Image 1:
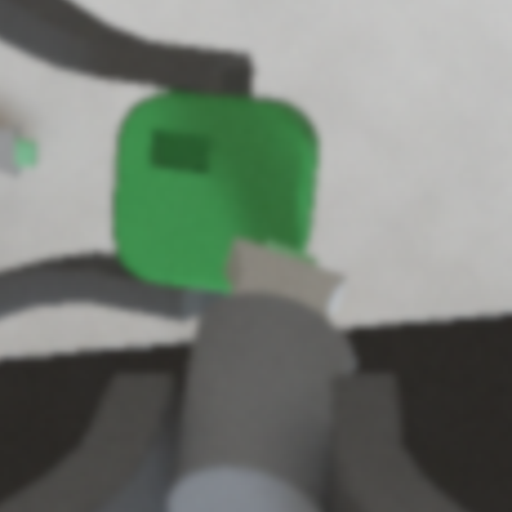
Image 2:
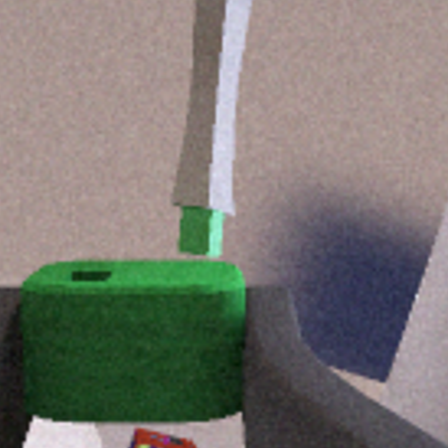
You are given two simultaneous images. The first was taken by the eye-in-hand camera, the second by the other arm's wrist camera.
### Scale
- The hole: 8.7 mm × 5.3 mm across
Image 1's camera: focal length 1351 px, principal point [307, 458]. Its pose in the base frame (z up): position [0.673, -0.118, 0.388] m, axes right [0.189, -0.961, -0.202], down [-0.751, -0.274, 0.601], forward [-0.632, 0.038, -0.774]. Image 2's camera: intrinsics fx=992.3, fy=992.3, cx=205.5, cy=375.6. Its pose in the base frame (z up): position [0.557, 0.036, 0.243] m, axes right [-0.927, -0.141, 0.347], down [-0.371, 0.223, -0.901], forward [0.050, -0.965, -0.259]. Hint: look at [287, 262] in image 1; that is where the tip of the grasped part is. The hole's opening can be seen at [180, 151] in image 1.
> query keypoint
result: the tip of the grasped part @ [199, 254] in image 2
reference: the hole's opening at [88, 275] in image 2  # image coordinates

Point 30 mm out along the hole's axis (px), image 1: [127, 172]
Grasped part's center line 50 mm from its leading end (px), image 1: [268, 384]
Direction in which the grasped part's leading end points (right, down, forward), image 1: [0.03, -0.40, 0.92]
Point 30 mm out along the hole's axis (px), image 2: [81, 17]
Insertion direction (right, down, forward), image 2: [0.00, 0.97, 0.23]
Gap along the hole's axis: 0.7 mm
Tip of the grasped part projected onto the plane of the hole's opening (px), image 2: [199, 260]
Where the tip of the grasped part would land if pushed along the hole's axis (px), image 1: [288, 261]
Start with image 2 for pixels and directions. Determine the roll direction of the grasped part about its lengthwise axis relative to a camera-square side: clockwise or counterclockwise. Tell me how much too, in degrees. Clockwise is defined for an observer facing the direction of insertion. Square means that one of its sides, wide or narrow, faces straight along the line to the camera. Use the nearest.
Hard to tell from this view: somewhere between 22° clockwise and 6° counterclockwise. A closer look or another angle would help.
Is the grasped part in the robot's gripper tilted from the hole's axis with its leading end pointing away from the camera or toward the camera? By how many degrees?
Toward, 6°
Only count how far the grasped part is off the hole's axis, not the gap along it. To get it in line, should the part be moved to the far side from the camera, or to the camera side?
To the camera side, 16.2 mm.
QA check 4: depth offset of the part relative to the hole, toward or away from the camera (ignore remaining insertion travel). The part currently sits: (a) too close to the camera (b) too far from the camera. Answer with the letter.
b
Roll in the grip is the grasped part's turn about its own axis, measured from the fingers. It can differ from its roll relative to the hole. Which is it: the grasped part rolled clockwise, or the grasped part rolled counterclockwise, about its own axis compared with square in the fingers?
Clockwise
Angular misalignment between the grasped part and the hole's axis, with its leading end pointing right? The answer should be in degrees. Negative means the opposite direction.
-6
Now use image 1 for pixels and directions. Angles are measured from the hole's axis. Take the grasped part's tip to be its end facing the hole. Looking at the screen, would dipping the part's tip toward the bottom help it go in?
Yes
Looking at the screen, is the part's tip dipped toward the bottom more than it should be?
No
